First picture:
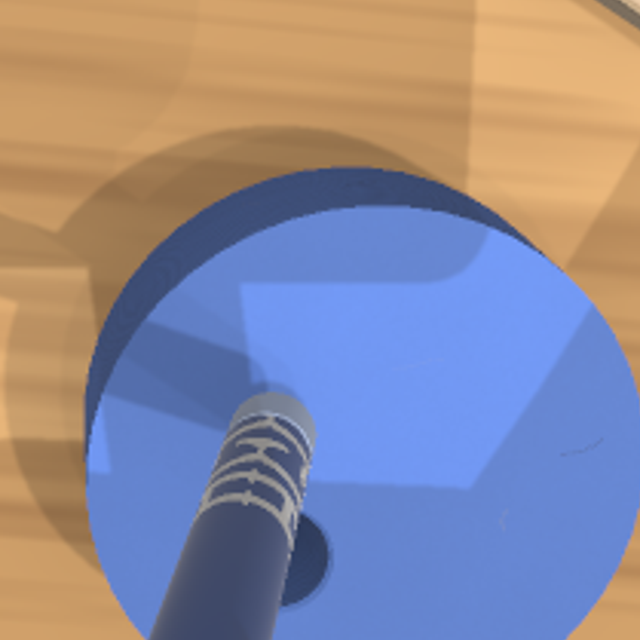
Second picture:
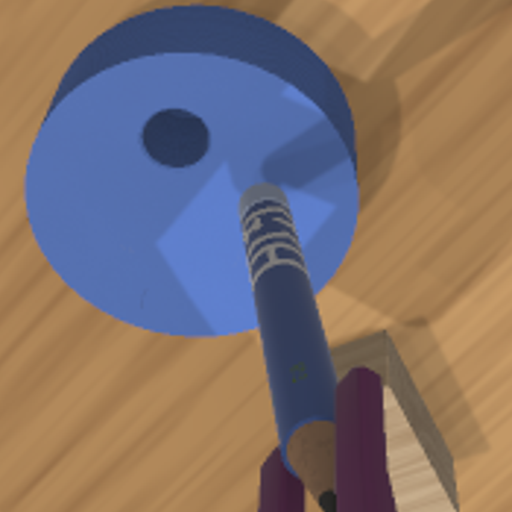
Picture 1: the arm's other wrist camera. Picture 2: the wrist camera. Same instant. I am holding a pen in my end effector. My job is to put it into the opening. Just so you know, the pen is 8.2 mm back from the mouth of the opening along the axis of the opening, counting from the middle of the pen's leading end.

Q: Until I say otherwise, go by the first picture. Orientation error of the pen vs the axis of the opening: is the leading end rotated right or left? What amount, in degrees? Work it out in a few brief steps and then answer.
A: Leading end at [273, 430]
50 mm back along its center line: [219, 611]
If it were straight, that would be at [343, 630]
The difference has a component of 112.2 px left
At about 11.56 px/mm, that's 112.2 / 11.56 = 9.7 mm
Its tail end leans asin(9.7 / 50) = 11° that way, so its leading end points right
Answer: Right, 11°
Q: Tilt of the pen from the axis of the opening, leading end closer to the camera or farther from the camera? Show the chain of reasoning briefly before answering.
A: Leading end at [273, 430]
50 mm back along its center line: [219, 611]
If it were straight, that would be at [343, 630]
The difference has a component of 47.0 px closer to the camera
At about 10.41 px/mm, that's 47.0 / 10.41 = 4.5 mm
Its tail end leans asin(4.5 / 50) = 5° that way, so its leading end points farther from the camera
Answer: Farther
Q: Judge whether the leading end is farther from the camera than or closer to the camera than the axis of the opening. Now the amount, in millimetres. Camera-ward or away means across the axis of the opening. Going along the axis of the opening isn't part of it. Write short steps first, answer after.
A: The first picture: leading end at [273, 430], opening at [275, 560]
The second picture: leading end at [262, 204], opening at [175, 140]
Let g be the gap along the axis, d the offset away from the first picture's camera, and s the offset to the right in the first picture
s ≈ 4.4 mm
In the first picture it looks -14.1 mm out along the axis: 0.43 g + 0.9 d - 0.02 s = -14.1
In the second picture it looks 8.7 mm out along the axis: 0.51 g - 0.03 d + 0.86 s = 8.7
Solving: g = 8.5 mm, d = -19.6 mm
Answer: Closer, 19.6 mm
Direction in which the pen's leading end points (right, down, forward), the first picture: [0.18, -0.28, 0.94]
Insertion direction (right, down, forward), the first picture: [-0.03, -0.31, 0.95]
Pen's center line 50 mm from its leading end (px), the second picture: [292, 334]
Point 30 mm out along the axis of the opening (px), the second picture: [156, 226]
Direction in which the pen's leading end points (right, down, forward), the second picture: [-0.14, -0.27, 0.95]
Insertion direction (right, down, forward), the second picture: [0.00, -0.43, 0.90]
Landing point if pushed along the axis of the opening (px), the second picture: [264, 182]
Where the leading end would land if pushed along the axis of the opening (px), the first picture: [265, 407]
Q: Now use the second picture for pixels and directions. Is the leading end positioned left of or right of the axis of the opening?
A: Right
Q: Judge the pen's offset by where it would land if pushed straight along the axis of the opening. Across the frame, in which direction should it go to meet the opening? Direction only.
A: left
